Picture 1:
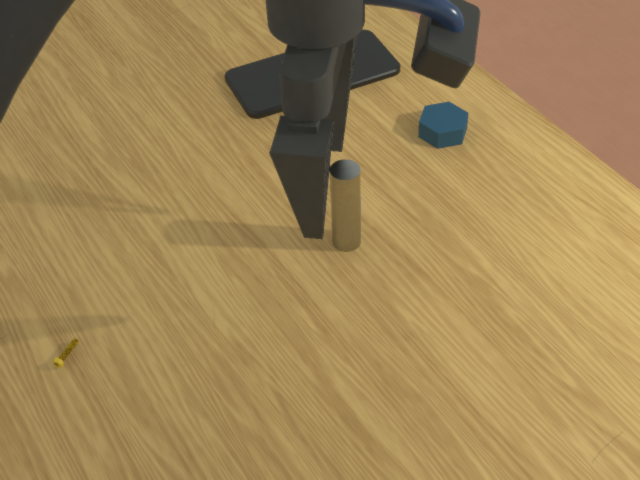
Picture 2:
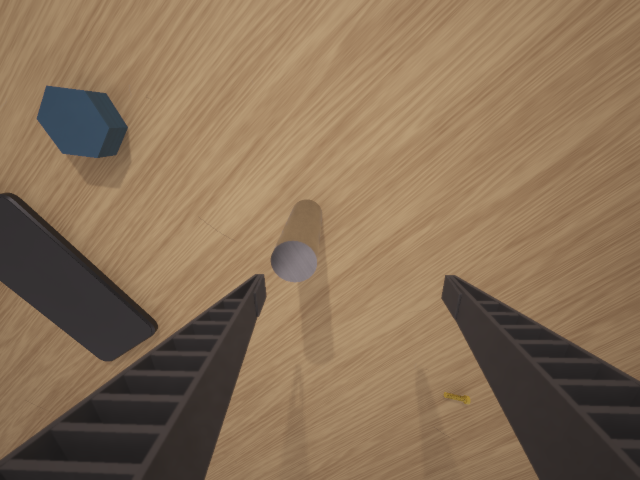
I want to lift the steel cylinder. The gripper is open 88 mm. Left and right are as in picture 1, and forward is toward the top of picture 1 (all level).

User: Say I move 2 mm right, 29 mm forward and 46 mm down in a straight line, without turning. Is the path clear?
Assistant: Yes.
